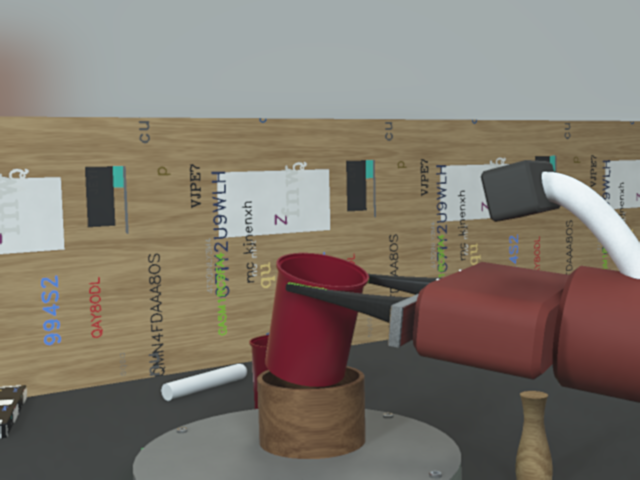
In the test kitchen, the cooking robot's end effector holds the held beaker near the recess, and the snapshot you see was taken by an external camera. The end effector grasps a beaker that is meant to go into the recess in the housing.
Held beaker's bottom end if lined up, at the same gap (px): (310, 364)

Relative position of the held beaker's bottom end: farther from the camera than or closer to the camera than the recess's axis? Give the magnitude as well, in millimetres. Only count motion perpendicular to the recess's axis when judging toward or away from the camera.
Hard to tell from this view: somewhere between 7.0 mm closer and 4.0 mm farther. I'd look again from closer, or from another side.
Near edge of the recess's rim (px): (311, 389)
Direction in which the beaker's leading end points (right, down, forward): [-0.17, 0.94, 0.30]
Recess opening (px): (310, 376)

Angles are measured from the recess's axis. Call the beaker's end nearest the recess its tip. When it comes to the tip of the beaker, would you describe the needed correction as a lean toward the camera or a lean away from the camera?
Toward

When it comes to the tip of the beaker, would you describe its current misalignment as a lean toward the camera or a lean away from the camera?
Away
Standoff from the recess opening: 6.5 mm
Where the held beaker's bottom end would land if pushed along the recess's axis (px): (305, 378)
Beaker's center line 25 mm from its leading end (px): (312, 326)
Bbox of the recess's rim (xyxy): [261, 364, 359, 389]
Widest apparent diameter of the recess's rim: 98 px
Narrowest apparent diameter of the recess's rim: 25 px
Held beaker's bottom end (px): (305, 367)

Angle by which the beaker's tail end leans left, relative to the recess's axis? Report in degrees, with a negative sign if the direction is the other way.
-11

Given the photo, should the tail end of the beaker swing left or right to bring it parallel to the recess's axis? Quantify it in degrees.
11° left
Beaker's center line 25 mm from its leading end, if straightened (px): (304, 323)
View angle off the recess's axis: 76°
